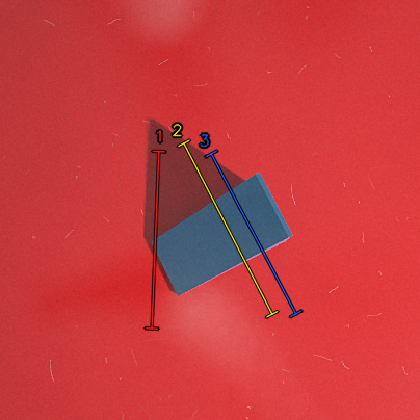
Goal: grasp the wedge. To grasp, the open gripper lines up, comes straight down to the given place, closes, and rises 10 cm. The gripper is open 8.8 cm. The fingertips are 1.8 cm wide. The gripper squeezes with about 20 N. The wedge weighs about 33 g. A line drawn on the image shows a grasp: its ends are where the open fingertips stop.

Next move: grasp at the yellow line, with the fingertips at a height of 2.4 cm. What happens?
It's held firmly, and lifts cleanly.
